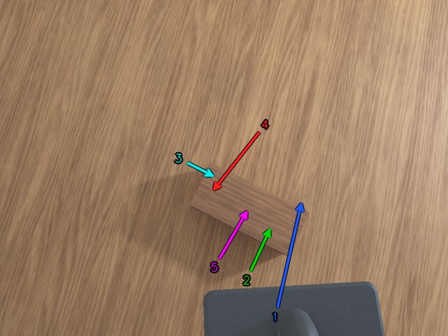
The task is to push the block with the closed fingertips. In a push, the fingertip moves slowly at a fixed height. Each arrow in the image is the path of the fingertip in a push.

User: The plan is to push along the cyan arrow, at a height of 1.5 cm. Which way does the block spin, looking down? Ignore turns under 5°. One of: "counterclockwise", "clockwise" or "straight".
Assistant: straight
